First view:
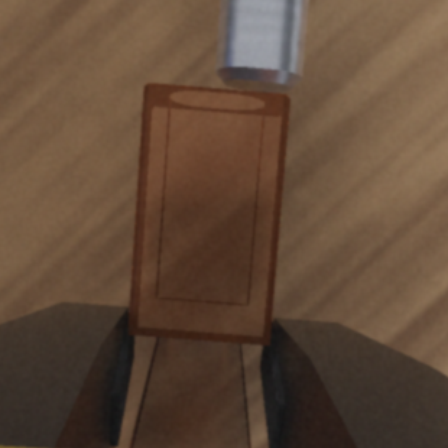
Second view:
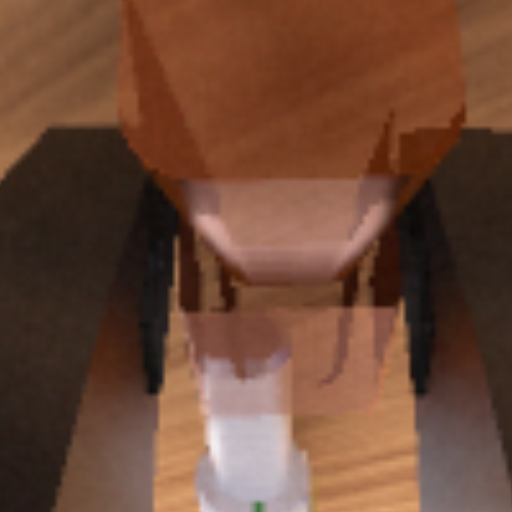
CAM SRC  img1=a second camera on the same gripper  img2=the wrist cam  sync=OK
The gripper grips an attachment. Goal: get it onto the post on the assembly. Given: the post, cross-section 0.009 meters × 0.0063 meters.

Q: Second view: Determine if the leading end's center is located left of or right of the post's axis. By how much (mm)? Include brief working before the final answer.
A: Leading end at (288, 348), post at (239, 337)
Gap along the axis ≈ 2.2 mm
Pushed straight on, it lands at (288, 357)
Its miss has a component of 48.0 px right
Scale that way ≈ 12.04 px/mm
Offset = 48.0 / 12.04 = 4.0 mm
Answer: 4.0 mm right
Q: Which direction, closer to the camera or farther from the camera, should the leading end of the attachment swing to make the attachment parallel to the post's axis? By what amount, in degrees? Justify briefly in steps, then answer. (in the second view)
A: If it were straight, the attachment would be seen about 19° from end-on
It's seen about 19° from end-on
Its back end leans 19 - 19 = 0°
Answer: 0°
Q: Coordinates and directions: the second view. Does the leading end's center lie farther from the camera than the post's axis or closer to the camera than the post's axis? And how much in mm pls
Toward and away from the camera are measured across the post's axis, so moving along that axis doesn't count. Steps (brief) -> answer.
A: The second view: leading end at (288, 348), post at (239, 337)
The first view: leading end at (217, 101), post at (257, 86)
Let g be the gap along the axis, d the offset away from the second view's camera, and s the offset to the right in the second view
s ≈ 4.0 mm
In the second view it looks -1.3 mm out along the axis: 0.34 g + 0.94 d - 0.06 s = -1.3
In the first view it looks 1.7 mm out along the axis: 0.97 g + 0.23 d = 1.7
Solving: g = 2.2 mm, d = -1.9 mm
Answer: 1.9 mm closer
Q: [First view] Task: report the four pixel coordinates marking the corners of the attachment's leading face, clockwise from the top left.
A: (142, 81), (291, 93), (281, 118), (152, 107)
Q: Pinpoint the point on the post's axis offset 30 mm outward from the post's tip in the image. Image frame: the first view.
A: (234, 374)
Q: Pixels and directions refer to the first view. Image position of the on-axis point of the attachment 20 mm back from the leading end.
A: (202, 299)
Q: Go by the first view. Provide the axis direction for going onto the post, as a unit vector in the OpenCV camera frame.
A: [0.08, -0.99, -0.10]
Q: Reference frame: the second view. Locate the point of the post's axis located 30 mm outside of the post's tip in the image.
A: (221, 172)
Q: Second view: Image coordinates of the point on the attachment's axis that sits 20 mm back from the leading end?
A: (288, 250)
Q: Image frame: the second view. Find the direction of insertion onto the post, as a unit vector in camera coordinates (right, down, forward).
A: [-0.02, 0.40, 0.92]
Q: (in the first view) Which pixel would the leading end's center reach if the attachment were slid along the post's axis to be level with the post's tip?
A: (218, 78)
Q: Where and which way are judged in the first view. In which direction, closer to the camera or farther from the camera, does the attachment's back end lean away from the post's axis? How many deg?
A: 0°
